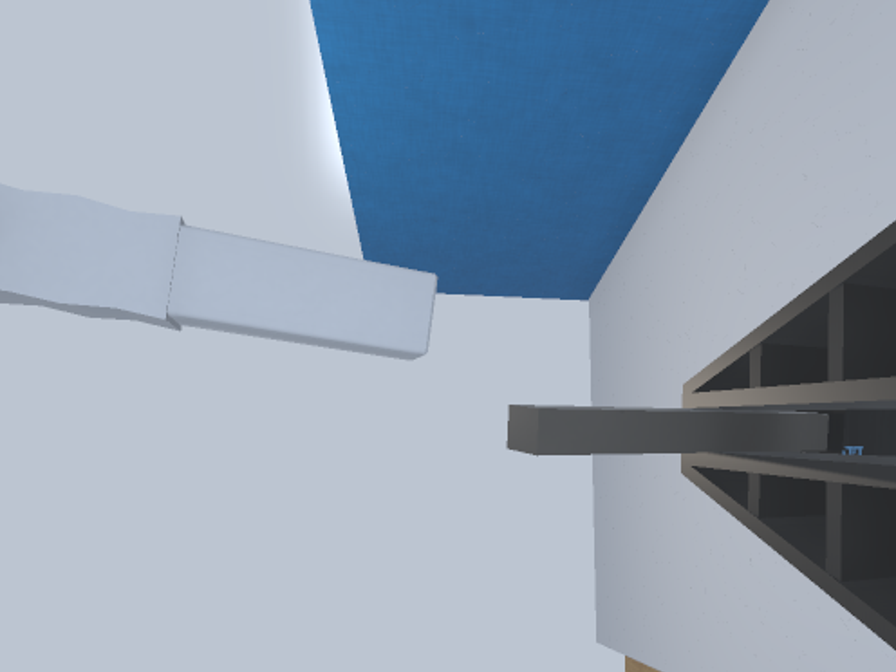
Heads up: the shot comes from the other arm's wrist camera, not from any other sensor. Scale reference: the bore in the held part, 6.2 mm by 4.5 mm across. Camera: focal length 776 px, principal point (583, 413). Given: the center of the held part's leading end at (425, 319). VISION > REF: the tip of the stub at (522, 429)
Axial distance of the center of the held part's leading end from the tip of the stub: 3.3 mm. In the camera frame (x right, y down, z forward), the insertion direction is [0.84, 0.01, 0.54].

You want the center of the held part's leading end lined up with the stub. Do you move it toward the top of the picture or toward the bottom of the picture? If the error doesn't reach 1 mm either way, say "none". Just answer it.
Down
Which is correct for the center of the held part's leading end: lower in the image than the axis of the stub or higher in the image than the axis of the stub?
Higher
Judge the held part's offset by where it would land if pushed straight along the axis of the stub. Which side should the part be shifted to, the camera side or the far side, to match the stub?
The camera side, 17 mm.
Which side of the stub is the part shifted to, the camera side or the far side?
The far side, 17 mm.
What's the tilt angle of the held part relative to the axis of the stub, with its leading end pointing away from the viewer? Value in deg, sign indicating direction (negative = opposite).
-12
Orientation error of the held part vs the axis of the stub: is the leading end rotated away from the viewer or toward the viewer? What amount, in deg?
Toward, 12°
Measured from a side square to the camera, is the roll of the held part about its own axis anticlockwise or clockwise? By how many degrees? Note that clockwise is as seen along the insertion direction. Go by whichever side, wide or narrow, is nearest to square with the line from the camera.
Anticlockwise, 8°
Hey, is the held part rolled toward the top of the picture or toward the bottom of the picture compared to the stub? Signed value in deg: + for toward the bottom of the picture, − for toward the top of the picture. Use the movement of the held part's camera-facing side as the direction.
-3
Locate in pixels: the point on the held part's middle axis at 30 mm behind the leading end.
(112, 265)
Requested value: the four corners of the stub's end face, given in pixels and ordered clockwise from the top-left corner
(508, 404), (538, 408), (536, 455), (506, 448)
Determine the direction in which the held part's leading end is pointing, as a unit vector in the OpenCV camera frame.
[0.93, 0.13, 0.35]
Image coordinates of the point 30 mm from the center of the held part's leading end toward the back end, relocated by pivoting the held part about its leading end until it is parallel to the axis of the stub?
(102, 293)
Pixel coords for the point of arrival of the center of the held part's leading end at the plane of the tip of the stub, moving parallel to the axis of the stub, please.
(453, 322)
